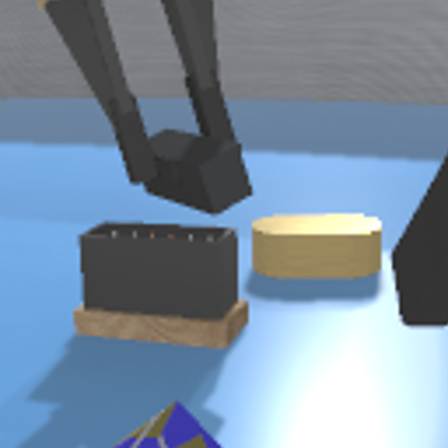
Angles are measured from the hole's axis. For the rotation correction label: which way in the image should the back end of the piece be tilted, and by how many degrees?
Right, 15.7°

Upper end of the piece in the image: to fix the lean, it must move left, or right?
right

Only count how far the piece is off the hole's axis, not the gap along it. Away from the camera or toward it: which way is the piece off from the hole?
away

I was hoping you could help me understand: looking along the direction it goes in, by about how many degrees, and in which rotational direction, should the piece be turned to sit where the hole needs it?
38.5° counterclockwise

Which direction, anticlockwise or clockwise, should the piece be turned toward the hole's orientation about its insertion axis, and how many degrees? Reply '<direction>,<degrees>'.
anticlockwise,38.5

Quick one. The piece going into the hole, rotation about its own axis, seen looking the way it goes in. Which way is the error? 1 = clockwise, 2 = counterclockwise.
1

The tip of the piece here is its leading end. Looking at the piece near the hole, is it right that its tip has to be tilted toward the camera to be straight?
Yes

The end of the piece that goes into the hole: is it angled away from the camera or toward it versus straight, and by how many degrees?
Away from the camera, 11.0°

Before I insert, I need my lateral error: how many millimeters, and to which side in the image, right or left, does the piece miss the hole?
12.3 mm, right

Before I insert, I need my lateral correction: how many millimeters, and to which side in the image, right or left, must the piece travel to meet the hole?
12.3 mm, left

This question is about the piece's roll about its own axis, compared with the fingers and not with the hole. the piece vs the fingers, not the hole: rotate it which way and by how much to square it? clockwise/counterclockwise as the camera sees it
clockwise, 16.4°
